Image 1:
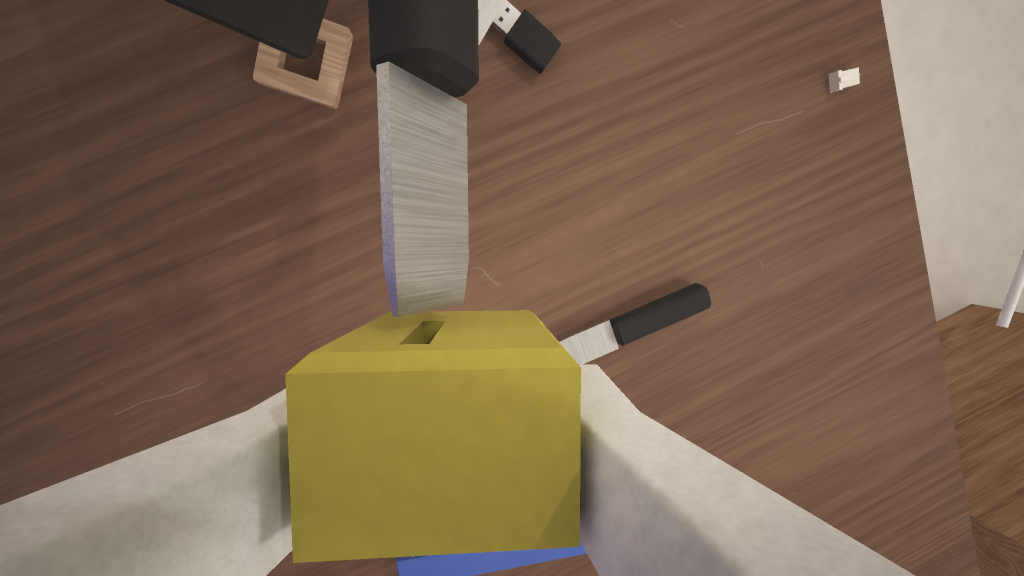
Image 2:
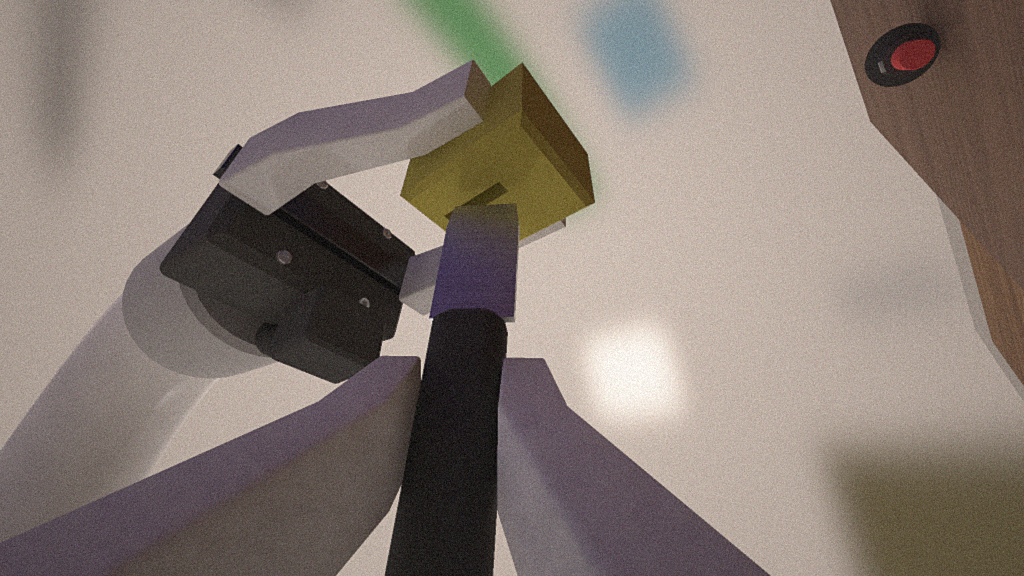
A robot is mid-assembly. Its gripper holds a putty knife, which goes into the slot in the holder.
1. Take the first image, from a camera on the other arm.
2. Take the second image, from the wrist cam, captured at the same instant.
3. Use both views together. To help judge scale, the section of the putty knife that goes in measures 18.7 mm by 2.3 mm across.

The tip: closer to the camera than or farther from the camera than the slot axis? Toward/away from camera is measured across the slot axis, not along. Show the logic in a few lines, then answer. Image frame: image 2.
Image 2: tip at (485, 206), slot at (475, 204)
Image 1: tip at (432, 309), slot at (425, 330)
Let g be the gap along the axis, d the offset away from image 2's camera, and s the offset to the right in image 2
s ≈ 3.0 mm
In image 2 it looks 0.2 mm out along the axis: 0.67 g + 0.74 d - 0.01 s = 0.2
In image 1 it looks 3.5 mm out along the axis: 0.99 g - 0.14 d + 0.1 s = 3.5
Solving: g = 2.9 mm, d = -2.3 mm
Final answer: Closer
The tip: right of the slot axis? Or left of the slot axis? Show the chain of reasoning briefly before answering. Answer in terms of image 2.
Tip at (485, 206), slot at (475, 204)
Gap along the axis ≈ 2.9 mm
Pushed straight in, it lands at (486, 199)
Its miss has a component of 10.8 px right
Scale that way ≈ 3.65 px/mm
Offset = 10.8 / 3.65 = 3.0 mm
Final answer: Right
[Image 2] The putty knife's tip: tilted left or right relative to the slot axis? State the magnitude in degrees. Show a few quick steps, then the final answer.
Tip at (485, 206)
50 mm back along its center line: (464, 384)
If it were straight, that would be at (470, 382)
The difference has a component of 6.3 px left
At about 5.14 px/mm, that's 6.3 / 5.14 = 1.2 mm
Its rear end leans asin(1.2 / 50) = 1° that way, so its tip points right
Final answer: Right, 1°
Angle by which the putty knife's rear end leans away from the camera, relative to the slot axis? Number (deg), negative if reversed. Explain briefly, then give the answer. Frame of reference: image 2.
Tip at (485, 206)
50 mm back along its center line: (464, 384)
If it were straight, that would be at (470, 382)
The difference has a component of 2.5 px farther from the camera
At about 2.02 px/mm, that's 2.5 / 2.02 = 1.2 mm
Its rear end leans asin(1.2 / 50) = 1° that way, so its tip points closer to the camera
Final answer: 1
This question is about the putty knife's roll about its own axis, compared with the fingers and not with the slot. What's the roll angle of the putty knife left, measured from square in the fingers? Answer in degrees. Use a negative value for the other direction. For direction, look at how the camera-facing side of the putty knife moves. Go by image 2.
6
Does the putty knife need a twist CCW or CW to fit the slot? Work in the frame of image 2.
It needs a 31° twist CCW.
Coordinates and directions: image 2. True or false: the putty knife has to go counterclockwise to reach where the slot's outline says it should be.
True.
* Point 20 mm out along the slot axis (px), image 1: (423, 202)
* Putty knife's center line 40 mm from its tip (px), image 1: (426, 57)
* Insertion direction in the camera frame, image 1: [0.00, 1.00, 0.06]
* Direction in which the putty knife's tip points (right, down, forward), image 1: [0.00, 1.00, 0.09]
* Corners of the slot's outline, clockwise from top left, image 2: (443, 215), (499, 181), (508, 191), (453, 224)
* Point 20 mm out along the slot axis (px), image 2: (469, 259)
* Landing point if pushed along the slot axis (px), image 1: (432, 326)
